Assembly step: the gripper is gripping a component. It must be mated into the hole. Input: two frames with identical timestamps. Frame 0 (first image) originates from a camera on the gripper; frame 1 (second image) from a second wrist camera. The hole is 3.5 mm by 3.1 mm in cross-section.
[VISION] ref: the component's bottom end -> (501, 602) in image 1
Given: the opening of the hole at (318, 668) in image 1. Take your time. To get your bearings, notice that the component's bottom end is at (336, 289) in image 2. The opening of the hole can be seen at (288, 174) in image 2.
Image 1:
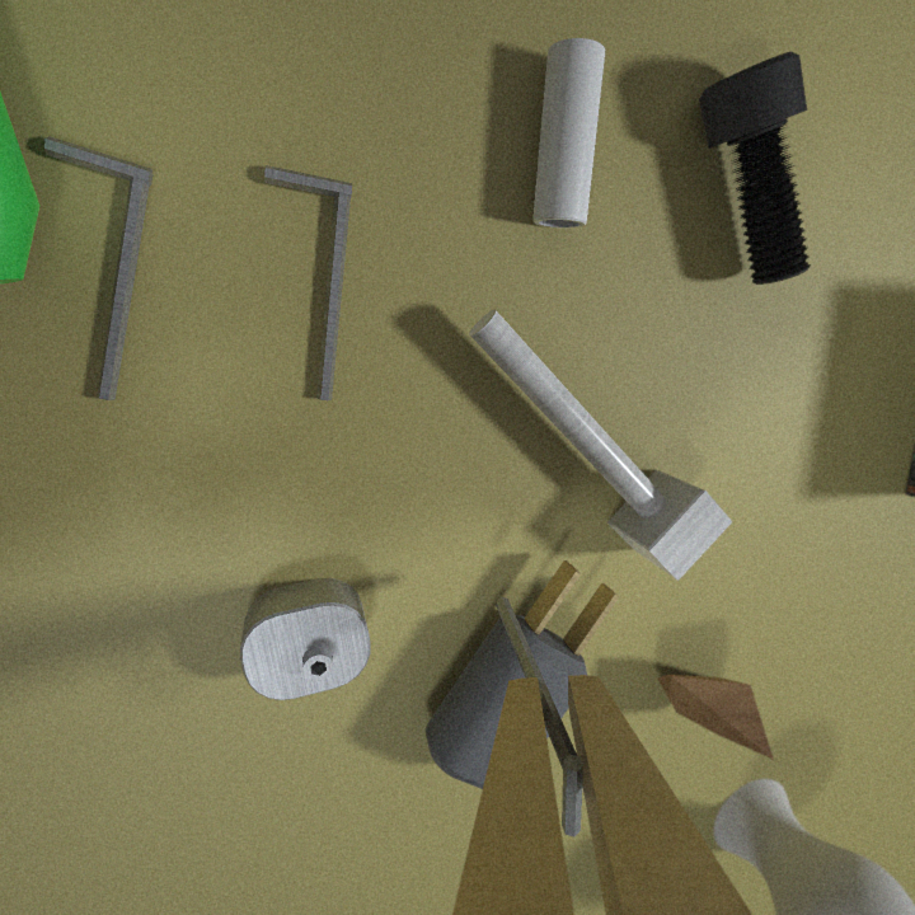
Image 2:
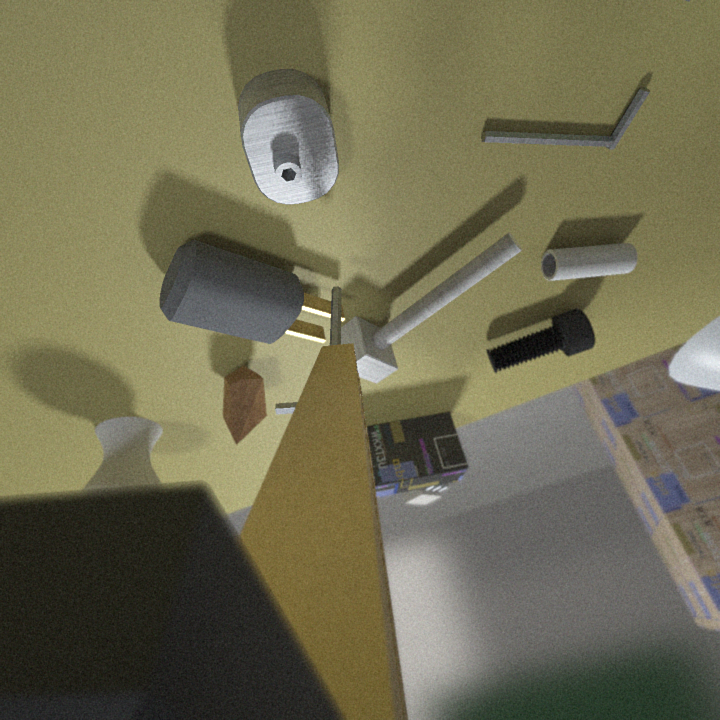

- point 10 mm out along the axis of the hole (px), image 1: (320, 699)
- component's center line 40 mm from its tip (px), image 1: (572, 768)
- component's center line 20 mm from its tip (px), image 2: (335, 340)
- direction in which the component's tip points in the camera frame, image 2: [-0.01, -0.79, 0.61]
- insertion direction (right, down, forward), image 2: [-0.19, -0.81, 0.55]
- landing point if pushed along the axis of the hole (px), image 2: (336, 288)
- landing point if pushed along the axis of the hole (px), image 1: (501, 601)

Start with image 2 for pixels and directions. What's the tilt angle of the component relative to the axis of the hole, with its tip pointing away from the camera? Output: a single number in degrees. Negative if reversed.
5

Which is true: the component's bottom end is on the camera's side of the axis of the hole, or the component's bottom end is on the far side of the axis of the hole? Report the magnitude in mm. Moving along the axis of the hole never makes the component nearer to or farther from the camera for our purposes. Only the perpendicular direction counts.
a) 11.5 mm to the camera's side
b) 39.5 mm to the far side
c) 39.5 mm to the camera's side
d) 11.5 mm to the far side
b

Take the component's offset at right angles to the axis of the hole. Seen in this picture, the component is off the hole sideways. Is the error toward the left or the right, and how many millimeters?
Toward the right, 6.0 mm

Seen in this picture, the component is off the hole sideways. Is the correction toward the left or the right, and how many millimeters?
Toward the left, 6.0 mm
